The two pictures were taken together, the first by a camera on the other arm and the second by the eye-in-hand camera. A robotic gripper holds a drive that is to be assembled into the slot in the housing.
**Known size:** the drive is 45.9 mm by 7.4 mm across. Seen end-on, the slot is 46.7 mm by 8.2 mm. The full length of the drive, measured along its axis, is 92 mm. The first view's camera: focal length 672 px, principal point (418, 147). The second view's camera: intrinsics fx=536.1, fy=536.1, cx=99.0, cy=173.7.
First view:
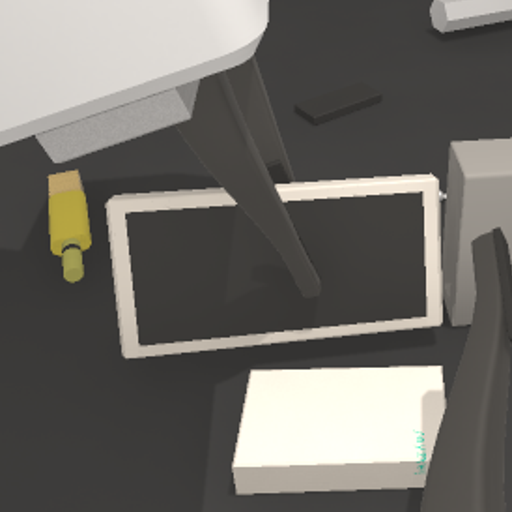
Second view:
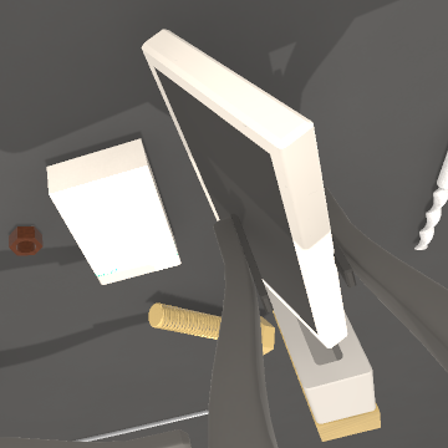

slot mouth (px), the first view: (451, 237)
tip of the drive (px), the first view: (439, 249)
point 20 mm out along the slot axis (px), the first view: (386, 242)
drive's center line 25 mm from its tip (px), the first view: (356, 256)
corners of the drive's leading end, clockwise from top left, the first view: (435, 177), (439, 180), (442, 321), (439, 314)
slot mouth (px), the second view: (300, 292)
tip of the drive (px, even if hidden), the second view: (283, 287)
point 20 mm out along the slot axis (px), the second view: (291, 261)
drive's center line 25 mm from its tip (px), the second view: (270, 248)
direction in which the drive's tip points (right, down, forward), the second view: [0.39, 0.59, 0.70]
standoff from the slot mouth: 4.6 mm
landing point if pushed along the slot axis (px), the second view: (285, 294)
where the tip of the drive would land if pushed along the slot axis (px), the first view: (454, 248)
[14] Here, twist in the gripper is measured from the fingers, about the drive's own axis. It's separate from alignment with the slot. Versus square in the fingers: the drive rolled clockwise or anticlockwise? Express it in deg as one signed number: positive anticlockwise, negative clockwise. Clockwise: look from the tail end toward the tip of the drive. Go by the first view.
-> 22
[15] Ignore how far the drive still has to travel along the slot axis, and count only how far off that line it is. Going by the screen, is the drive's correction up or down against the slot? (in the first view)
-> The correction is up on the screen.
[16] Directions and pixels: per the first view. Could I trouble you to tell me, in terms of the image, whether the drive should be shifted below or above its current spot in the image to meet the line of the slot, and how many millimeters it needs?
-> Above, 3.5 mm
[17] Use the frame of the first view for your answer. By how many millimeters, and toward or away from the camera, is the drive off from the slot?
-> 3.0 mm toward the camera.
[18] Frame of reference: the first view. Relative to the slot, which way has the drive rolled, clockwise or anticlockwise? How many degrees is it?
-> 22° anticlockwise
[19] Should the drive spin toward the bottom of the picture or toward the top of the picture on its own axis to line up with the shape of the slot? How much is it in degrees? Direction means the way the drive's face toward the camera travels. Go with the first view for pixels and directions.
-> 22° down
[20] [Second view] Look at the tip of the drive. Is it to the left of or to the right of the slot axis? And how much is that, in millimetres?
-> 4.6 mm left
